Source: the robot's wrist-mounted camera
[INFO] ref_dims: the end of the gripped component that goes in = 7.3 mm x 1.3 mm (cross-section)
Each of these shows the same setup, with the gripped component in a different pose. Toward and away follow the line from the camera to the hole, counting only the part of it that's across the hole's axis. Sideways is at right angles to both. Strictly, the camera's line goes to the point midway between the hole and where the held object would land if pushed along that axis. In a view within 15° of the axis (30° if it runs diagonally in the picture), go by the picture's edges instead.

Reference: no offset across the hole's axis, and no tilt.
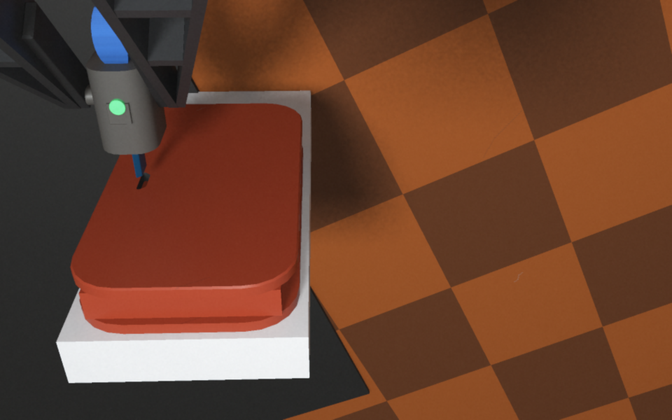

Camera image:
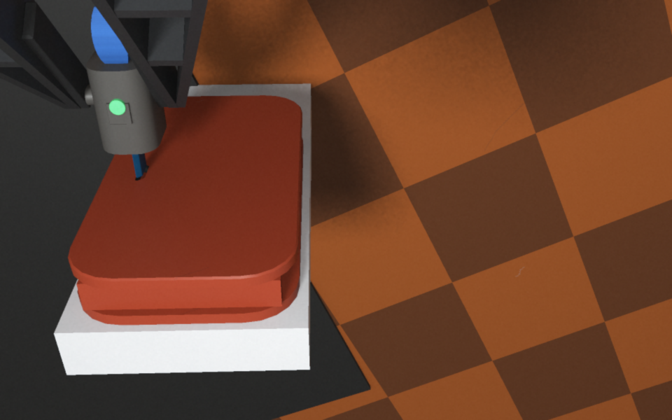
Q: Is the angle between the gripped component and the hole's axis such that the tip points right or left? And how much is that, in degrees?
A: 0 degrees
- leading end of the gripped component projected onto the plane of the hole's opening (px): (142, 172)
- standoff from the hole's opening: 0.4 mm

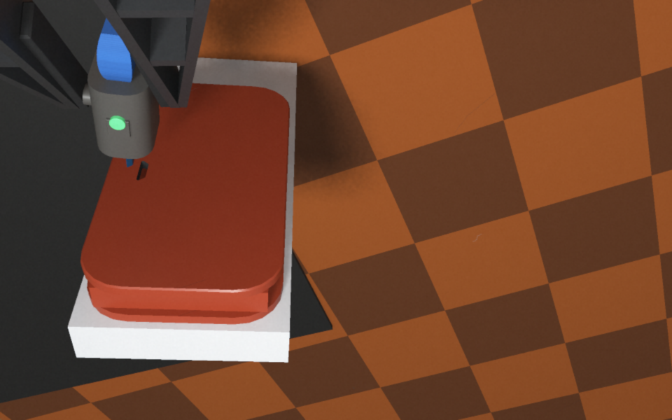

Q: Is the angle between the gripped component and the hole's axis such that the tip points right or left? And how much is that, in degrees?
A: left, 2 degrees
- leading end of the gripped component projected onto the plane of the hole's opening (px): (136, 186)
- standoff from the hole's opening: 9.9 mm

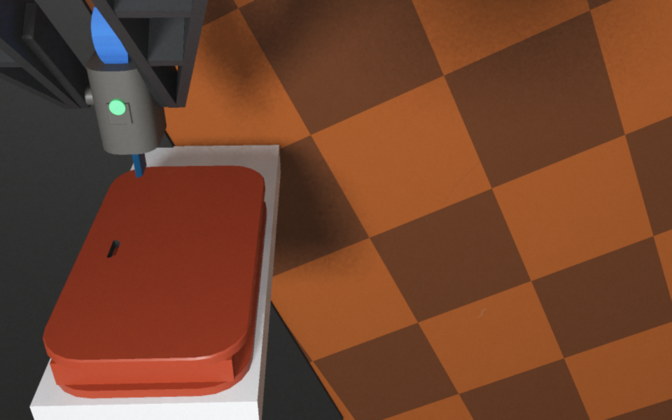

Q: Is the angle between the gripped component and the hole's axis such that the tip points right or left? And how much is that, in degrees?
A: 0 degrees
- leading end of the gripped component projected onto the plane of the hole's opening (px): (157, 256)
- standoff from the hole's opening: 26.7 mm

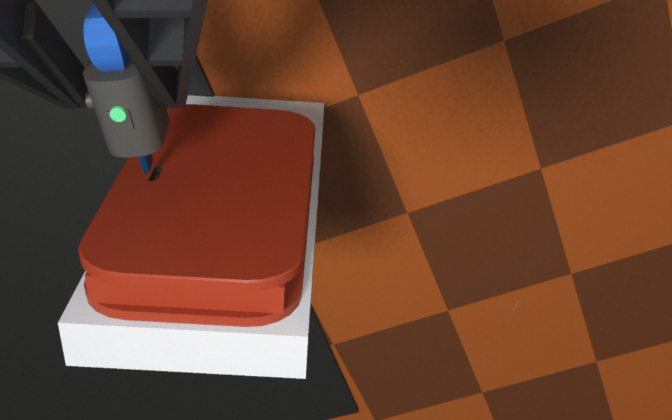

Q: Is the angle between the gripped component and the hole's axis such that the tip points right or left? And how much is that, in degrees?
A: right, 9 degrees
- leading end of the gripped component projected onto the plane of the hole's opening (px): (149, 173)
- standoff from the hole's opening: 2.3 mm

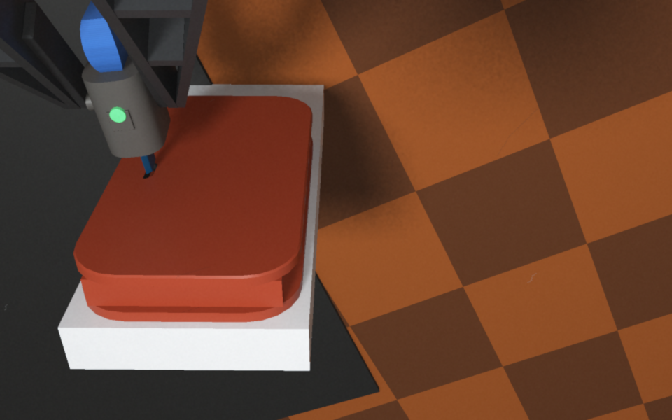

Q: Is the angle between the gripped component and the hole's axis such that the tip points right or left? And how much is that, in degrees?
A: right, 7 degrees
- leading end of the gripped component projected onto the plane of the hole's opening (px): (152, 167)
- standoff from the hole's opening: 0.7 mm

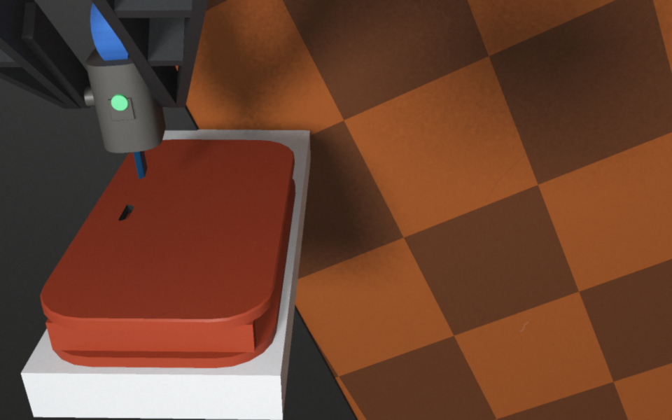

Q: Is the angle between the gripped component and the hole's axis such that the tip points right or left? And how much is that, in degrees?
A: right, 2 degrees
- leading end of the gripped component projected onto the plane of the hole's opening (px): (148, 203)
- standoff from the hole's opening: 8.8 mm

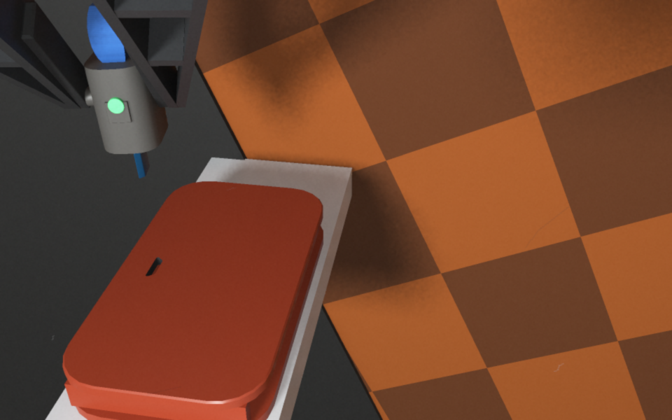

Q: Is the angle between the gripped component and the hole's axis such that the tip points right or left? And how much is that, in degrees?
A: right, 2 degrees
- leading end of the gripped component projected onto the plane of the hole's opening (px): (160, 258)
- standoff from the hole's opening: 27.3 mm
